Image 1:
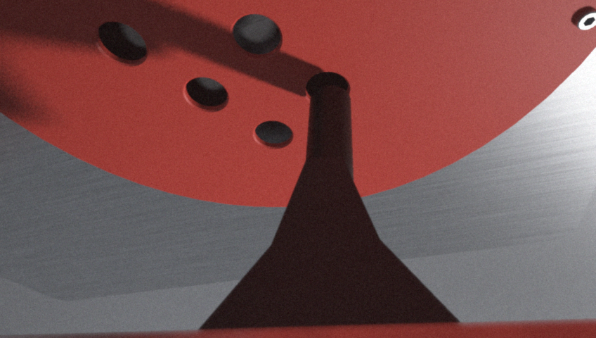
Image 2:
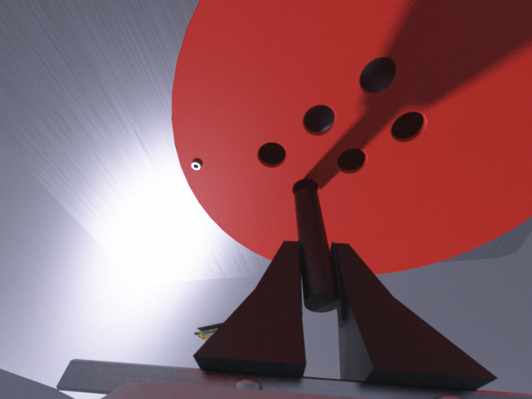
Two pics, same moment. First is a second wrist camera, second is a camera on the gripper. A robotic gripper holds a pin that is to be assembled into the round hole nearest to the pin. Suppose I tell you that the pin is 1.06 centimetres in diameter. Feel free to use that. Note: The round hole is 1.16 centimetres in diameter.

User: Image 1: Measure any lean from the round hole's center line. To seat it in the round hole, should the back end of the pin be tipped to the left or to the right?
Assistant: right

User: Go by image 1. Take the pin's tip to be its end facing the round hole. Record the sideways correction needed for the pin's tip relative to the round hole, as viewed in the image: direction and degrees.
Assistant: Left, 3°

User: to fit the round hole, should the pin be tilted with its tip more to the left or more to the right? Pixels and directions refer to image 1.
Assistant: left

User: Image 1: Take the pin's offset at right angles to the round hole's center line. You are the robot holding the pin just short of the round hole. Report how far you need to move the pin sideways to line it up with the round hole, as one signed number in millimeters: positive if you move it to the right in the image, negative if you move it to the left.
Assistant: -0.7 mm

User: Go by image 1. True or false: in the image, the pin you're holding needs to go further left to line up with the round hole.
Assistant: True

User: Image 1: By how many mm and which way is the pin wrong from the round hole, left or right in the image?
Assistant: 0.7 mm right

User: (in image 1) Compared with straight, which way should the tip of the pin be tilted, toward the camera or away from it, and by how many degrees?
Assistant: Toward the camera, 2°

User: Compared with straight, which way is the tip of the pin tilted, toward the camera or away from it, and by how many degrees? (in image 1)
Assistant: Away from the camera, 2°

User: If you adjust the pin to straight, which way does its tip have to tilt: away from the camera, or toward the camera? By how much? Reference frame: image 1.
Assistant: Toward the camera, 2 degrees
